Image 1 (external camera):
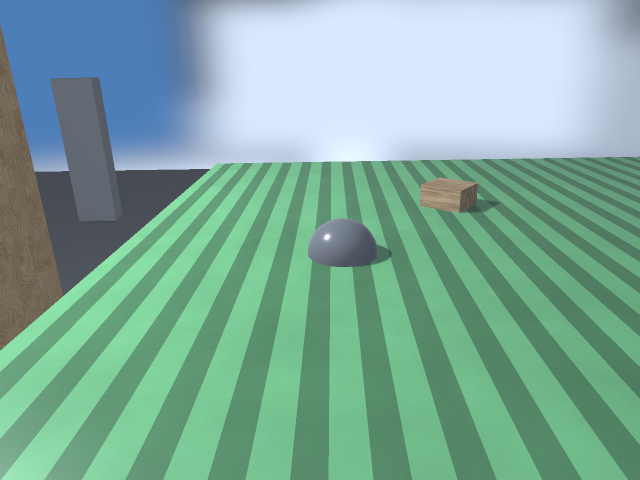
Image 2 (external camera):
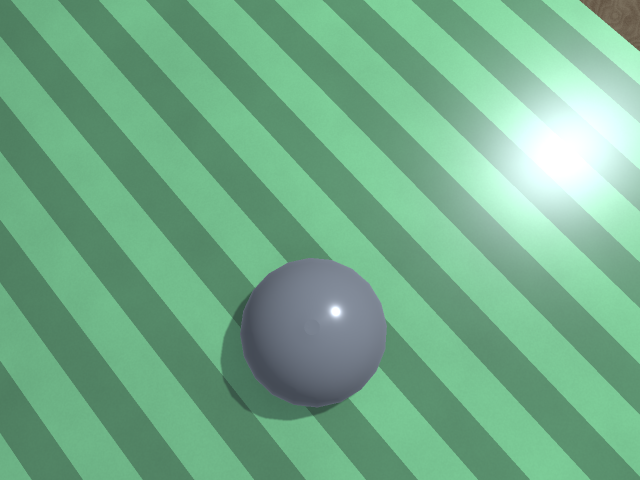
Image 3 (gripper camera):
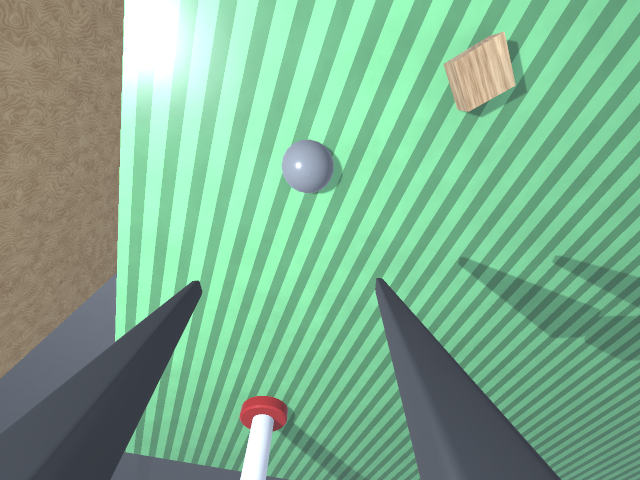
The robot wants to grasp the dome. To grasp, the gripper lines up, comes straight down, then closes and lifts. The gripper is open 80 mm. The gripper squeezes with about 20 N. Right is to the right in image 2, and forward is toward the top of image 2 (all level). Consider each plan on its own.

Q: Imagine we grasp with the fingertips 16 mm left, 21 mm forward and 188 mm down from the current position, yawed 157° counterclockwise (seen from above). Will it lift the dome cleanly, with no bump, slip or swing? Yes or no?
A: No

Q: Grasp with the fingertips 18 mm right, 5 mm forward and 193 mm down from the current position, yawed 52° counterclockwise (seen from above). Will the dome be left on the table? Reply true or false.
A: true

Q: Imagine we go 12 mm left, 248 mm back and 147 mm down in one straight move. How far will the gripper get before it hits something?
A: All the way
